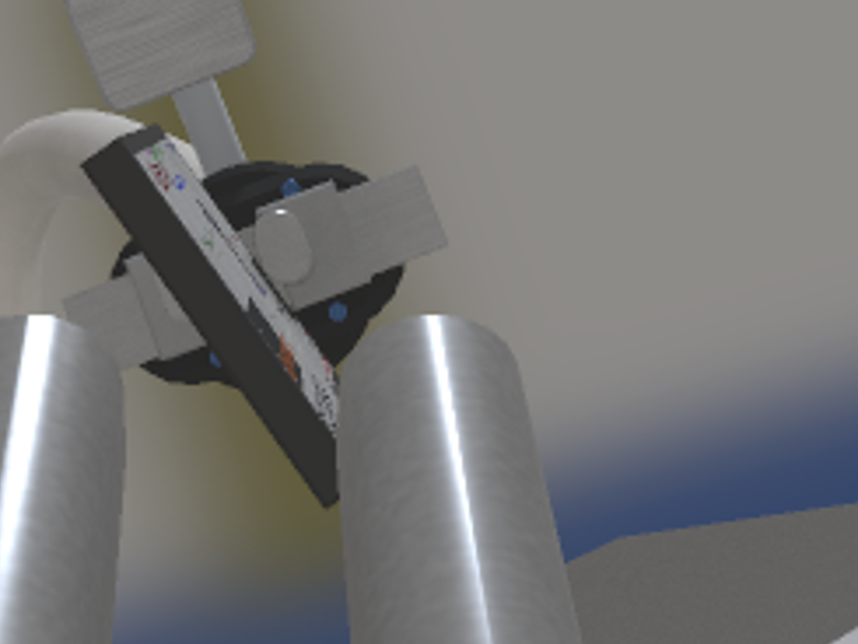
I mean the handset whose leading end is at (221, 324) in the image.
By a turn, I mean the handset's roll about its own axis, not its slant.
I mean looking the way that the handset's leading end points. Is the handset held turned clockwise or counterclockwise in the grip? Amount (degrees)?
Clockwise, 15°
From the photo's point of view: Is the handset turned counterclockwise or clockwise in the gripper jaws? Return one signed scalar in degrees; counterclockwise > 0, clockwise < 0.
15
